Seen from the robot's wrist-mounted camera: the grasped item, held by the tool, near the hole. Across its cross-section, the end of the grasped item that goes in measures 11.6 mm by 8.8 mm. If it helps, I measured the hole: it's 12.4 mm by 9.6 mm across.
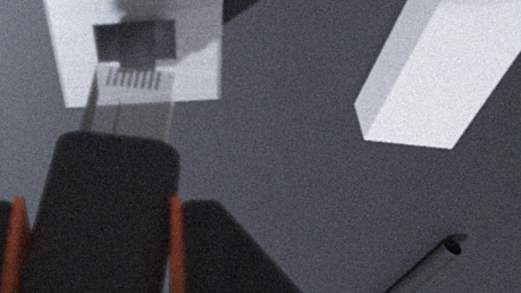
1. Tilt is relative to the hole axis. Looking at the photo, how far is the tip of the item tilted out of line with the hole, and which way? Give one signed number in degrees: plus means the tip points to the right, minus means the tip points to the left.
9°
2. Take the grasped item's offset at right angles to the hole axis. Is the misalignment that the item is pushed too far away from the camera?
Yes
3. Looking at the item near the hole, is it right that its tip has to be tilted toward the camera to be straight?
No
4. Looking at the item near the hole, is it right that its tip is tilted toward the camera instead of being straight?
Yes
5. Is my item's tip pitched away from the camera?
No.
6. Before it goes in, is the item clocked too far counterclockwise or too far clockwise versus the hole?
clockwise
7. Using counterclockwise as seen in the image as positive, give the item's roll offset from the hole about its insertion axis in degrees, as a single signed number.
-4
